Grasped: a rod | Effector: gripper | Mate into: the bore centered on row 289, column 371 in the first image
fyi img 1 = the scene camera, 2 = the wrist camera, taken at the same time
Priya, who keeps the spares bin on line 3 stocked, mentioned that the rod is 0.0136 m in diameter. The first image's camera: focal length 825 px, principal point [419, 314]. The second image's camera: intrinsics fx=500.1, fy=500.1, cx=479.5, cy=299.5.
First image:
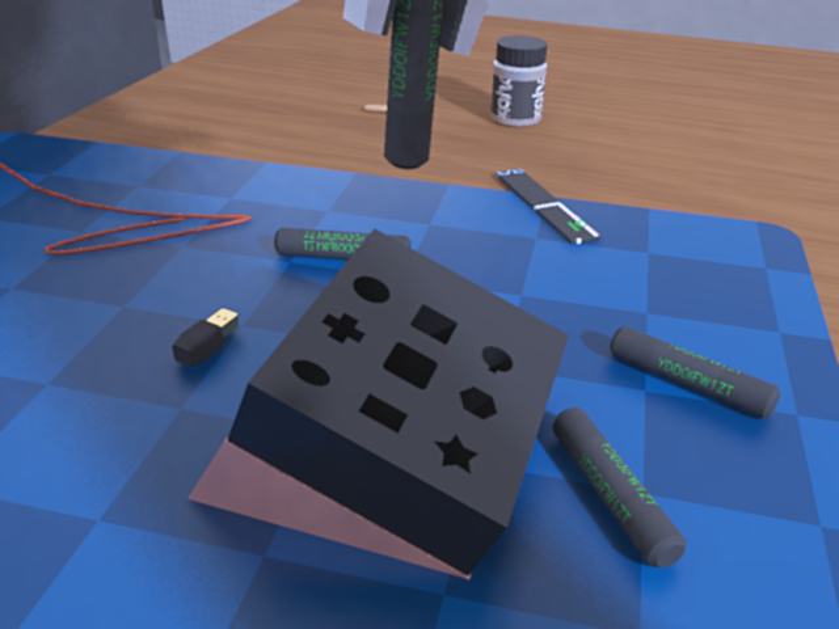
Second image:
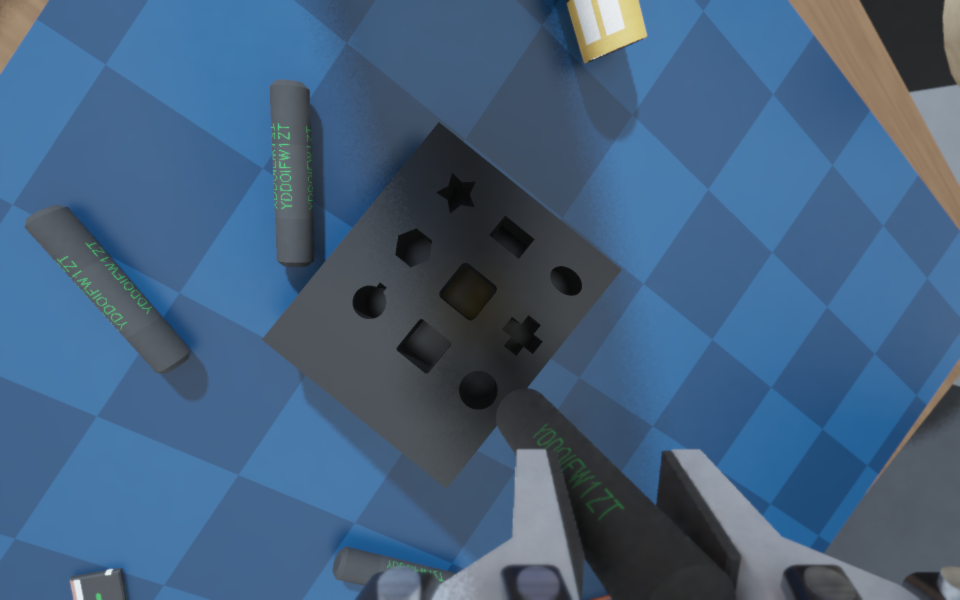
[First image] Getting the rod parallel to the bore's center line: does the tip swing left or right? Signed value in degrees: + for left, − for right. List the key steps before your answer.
Tip at [406, 162]
30 mm back along its center line: [413, 63]
If it were straight, that would be at [444, 74]
The difference has a component of 32.8 px left
At about 3.64 px/mm, that's 32.8 / 3.64 = 9.0 mm
Its tail end leans asin(9.0 / 30) = 17° that way, so its tip points right
=> +17
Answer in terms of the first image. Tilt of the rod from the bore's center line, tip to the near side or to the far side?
near side
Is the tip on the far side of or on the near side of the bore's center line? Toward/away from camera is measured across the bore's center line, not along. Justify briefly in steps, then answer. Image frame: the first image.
Tip at [406, 162], bore at [371, 289]
Gap along the axis ≈ 55.4 mm
Pushed straight in, it lands at [348, 295]
Its miss has a component of 15.1 px to the near side
Scale that way ≈ 1.8 px/mm
Offset = 15.1 / 1.8 = 8.4 mm
=> near side
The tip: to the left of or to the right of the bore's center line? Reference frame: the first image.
left
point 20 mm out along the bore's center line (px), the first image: [391, 246]
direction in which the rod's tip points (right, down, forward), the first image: [-0.08, 0.81, 0.57]
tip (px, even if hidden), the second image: [520, 411]
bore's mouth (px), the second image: [478, 390]
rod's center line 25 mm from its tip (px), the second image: [561, 461]
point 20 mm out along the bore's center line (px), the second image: [478, 400]
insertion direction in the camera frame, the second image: [-0.01, 0.01, 1.00]
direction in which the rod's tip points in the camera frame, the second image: [-0.25, -0.18, 0.95]
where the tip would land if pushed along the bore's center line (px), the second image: [506, 379]
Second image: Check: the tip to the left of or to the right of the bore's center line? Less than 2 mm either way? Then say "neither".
right
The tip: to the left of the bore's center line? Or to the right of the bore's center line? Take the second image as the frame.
right
